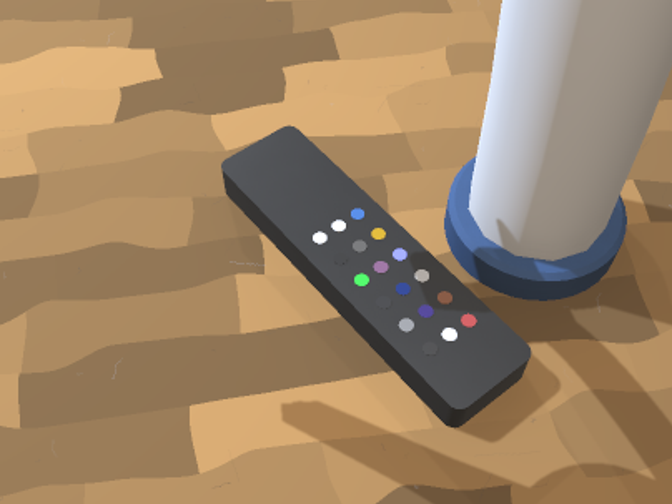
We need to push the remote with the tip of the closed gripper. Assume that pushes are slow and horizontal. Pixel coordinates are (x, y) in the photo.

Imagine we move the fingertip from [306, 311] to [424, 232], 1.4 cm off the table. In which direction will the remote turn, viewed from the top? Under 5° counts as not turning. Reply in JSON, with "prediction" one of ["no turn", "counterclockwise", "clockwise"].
{"prediction": "counterclockwise"}
